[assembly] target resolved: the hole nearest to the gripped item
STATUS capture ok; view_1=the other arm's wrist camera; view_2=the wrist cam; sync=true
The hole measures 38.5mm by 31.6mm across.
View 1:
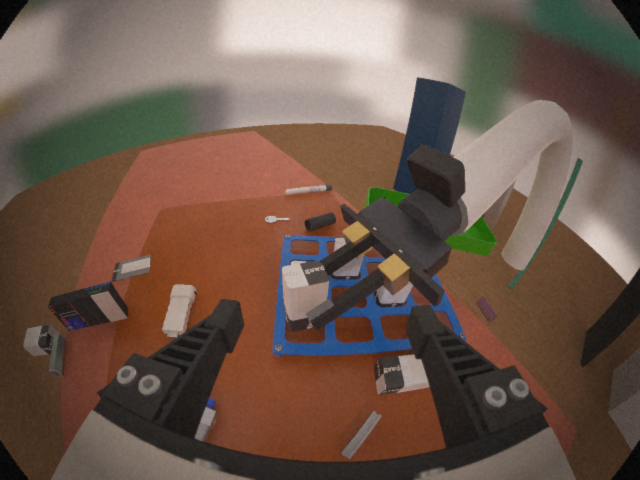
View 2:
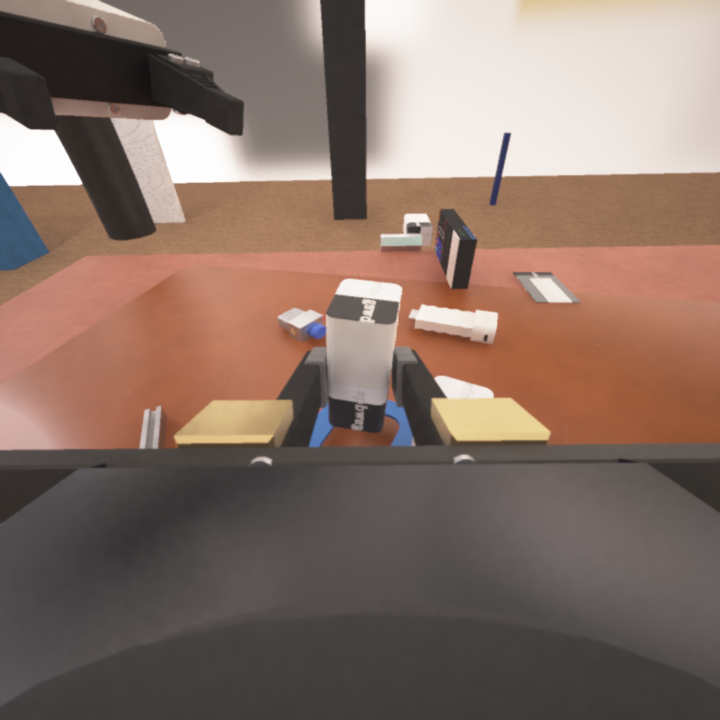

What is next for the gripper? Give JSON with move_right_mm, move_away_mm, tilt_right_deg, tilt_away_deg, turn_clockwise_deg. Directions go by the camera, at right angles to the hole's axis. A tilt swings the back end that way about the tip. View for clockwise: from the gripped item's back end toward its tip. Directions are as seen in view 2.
{"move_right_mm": -0.2, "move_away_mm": -1.9, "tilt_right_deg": -3, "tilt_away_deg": 0, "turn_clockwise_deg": 16}
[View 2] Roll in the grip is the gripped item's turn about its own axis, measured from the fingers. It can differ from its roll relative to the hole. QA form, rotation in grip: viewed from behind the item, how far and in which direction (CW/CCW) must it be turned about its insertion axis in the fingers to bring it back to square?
10.2° CCW
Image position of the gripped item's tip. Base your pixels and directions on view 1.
[304, 318]
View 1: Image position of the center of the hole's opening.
[305, 328]
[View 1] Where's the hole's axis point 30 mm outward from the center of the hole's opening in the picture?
[306, 311]
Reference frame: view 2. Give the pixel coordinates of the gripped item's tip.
[360, 405]
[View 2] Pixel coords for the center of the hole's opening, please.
[360, 436]
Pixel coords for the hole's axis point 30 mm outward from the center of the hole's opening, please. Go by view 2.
[359, 392]
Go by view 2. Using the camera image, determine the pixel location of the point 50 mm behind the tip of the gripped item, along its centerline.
[365, 311]
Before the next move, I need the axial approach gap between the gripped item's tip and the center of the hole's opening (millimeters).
20.2 mm
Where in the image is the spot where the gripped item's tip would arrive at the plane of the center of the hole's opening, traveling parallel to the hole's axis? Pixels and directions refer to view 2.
[361, 433]
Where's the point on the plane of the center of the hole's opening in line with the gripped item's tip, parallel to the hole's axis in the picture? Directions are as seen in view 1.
[303, 329]
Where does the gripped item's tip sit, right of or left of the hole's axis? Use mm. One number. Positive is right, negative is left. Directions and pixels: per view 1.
-1.7
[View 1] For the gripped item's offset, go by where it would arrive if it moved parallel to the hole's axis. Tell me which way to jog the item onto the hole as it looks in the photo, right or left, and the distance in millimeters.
Right, 1.7 millimeters
